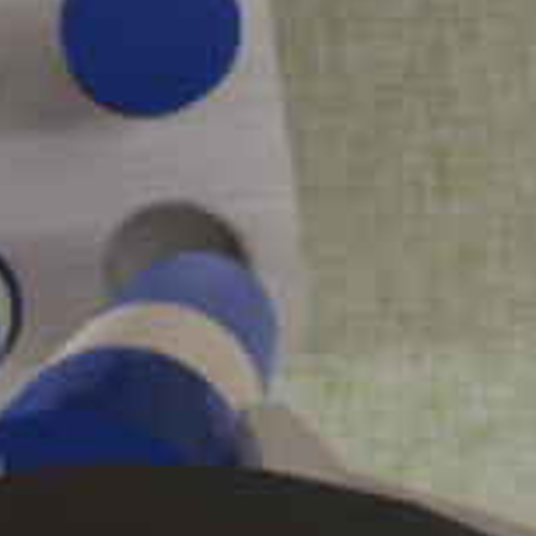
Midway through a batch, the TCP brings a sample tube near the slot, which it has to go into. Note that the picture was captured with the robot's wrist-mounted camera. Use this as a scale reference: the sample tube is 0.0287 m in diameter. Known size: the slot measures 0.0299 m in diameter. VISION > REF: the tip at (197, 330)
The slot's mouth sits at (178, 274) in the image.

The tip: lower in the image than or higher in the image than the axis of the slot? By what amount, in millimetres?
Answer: Lower, 3 mm

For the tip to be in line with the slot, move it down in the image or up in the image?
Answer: Up

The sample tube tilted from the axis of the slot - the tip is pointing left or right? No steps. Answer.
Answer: Right

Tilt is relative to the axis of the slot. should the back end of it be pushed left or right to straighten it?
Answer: right

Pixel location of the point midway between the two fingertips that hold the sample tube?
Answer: (97, 509)

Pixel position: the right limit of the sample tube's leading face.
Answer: (269, 336)

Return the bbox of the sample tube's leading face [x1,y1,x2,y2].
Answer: [125, 258, 269, 400]

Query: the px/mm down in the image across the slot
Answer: 4.6

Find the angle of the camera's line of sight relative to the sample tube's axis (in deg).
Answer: 13 degrees

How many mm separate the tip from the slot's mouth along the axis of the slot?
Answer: Unclear when looking along the axis: roughly 26 to 51 mm. A look from the side would settle it.

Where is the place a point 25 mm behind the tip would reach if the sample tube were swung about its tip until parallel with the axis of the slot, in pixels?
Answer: (207, 363)

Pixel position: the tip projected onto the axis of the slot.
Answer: (190, 312)

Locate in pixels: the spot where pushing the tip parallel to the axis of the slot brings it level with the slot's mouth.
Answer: (184, 289)

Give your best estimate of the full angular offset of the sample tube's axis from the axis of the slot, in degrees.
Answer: 10 degrees
